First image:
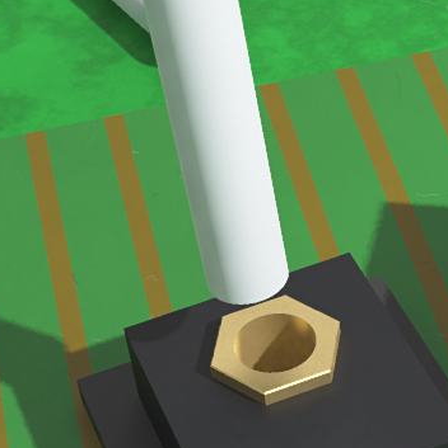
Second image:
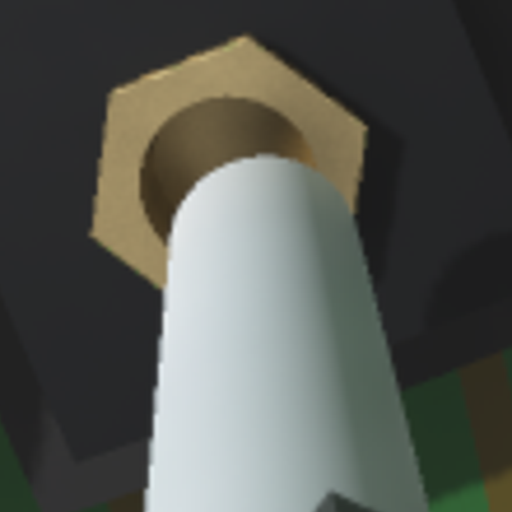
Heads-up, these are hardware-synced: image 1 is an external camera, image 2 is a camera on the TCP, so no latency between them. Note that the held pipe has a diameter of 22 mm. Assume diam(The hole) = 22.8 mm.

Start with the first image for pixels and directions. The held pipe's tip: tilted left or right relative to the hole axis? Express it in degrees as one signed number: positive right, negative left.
3
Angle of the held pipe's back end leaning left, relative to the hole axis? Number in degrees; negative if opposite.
3
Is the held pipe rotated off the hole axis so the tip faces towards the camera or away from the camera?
towards
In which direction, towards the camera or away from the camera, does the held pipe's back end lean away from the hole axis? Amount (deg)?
4° away
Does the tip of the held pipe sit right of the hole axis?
no
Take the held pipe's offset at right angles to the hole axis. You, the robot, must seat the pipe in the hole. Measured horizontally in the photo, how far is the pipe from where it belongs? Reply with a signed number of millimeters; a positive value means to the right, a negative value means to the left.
-4.8 mm
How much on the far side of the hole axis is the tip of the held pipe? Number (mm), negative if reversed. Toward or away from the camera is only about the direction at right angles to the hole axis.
4.0
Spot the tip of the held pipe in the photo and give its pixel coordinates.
(247, 277)
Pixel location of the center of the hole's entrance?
(275, 342)
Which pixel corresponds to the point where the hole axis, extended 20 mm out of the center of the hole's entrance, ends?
(267, 290)
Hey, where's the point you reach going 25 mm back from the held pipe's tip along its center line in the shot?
(232, 204)
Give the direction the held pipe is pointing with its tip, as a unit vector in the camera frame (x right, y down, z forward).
[0.12, 0.74, 0.66]
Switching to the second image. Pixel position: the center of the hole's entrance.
(228, 184)
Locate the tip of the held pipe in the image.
(264, 246)
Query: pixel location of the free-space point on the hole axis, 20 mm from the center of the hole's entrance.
(220, 215)
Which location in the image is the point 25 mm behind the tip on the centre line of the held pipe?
(269, 310)
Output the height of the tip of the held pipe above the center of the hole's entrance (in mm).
22.2
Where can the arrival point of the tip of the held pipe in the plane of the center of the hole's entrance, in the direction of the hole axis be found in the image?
(269, 210)
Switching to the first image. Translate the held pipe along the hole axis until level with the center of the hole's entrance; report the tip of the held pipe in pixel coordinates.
(256, 334)
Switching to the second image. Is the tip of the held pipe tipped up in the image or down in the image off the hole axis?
up
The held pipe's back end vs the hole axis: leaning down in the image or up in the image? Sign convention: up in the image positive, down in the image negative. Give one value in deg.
-3
